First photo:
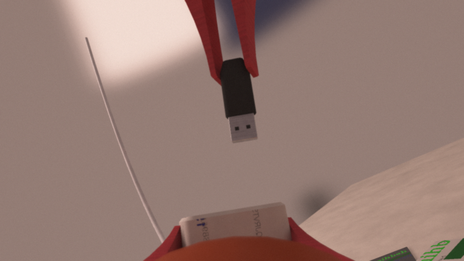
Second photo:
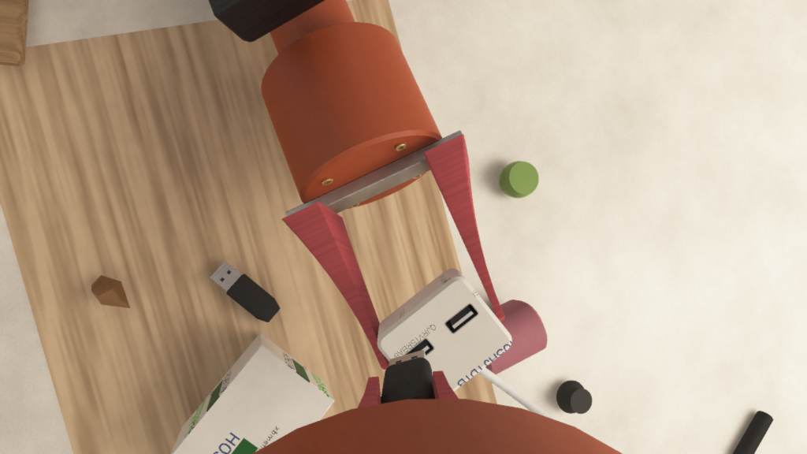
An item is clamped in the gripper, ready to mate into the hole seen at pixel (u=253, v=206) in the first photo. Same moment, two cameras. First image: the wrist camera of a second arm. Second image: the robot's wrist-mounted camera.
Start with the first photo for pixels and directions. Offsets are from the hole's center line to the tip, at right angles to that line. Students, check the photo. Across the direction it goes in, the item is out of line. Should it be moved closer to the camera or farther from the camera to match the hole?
Farther
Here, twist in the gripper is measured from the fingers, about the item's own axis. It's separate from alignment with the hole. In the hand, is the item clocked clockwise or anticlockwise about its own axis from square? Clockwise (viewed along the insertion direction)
Anticlockwise
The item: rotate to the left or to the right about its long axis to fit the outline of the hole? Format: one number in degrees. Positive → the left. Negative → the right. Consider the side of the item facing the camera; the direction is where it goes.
-22.2
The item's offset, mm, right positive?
1.6 mm
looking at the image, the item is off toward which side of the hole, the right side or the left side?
the right side
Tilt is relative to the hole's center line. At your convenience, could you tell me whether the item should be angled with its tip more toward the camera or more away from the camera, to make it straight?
Toward
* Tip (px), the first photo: (244, 140)
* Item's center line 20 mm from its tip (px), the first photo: (238, 100)
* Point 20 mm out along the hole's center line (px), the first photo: (245, 164)
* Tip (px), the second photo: (408, 360)
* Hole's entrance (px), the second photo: (417, 353)
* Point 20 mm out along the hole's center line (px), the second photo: (420, 371)
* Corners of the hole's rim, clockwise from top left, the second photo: (400, 358), (426, 338), (434, 348), (409, 368)
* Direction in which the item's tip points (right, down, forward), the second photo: [0.03, -0.07, 1.00]
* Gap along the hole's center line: 29.7 mm
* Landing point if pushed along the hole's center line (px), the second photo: (406, 335)
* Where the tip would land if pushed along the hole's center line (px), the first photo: (256, 205)
